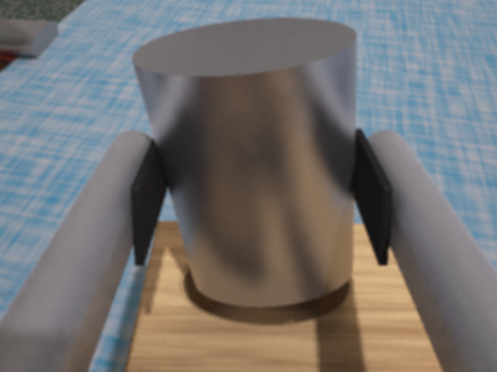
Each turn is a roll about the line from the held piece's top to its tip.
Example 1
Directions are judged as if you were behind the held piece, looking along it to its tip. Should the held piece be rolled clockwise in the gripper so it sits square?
Yes
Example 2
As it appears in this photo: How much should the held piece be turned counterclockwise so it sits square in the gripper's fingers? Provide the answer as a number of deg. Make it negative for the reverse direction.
-2
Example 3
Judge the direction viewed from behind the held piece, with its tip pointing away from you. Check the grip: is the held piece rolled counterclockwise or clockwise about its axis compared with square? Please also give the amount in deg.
Counterclockwise, 2 degrees
